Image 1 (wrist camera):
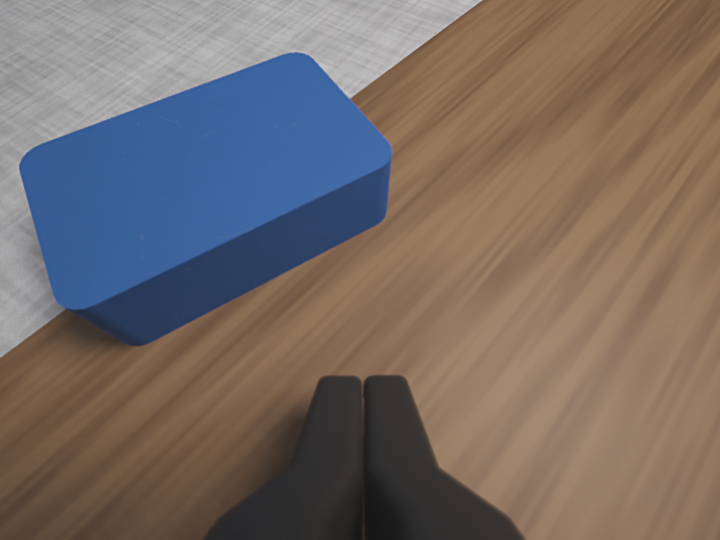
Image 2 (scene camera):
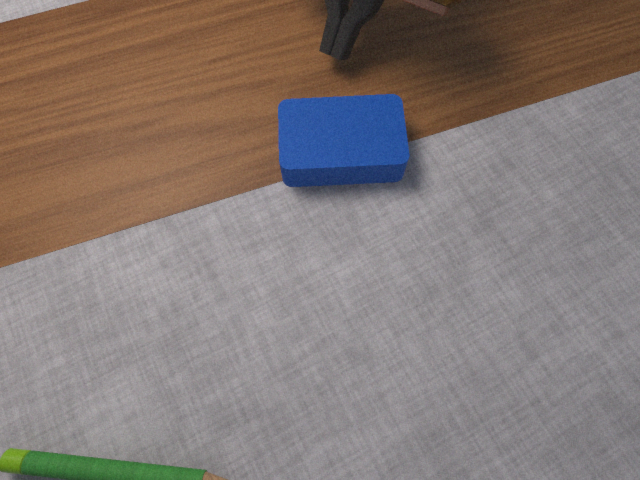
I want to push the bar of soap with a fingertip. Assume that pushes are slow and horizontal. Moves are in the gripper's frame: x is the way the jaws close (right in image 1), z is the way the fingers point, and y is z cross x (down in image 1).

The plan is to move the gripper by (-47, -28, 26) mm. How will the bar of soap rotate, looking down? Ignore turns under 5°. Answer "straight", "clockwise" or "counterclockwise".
clockwise

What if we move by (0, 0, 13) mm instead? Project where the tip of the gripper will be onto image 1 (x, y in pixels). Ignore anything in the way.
(362, 383)
